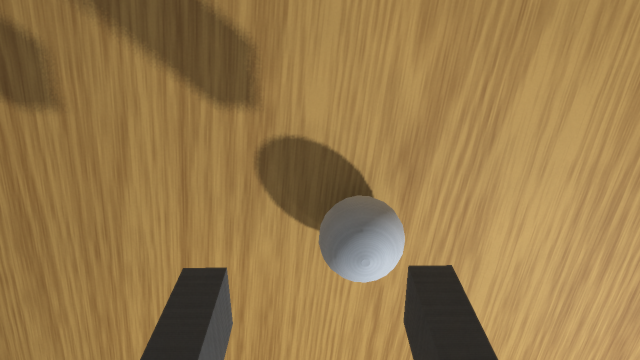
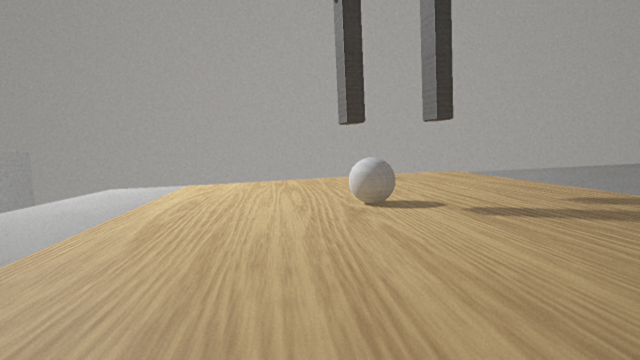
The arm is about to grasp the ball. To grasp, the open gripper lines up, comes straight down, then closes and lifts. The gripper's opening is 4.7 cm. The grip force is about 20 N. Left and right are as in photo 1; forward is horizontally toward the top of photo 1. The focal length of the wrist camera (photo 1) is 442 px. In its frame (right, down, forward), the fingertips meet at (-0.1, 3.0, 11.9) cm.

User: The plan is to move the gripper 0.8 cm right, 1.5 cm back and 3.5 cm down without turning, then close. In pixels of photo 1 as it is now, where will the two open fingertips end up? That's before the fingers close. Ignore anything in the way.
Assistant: (274, 265) and (406, 264)

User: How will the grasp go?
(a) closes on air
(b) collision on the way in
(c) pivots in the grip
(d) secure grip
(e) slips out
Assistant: d
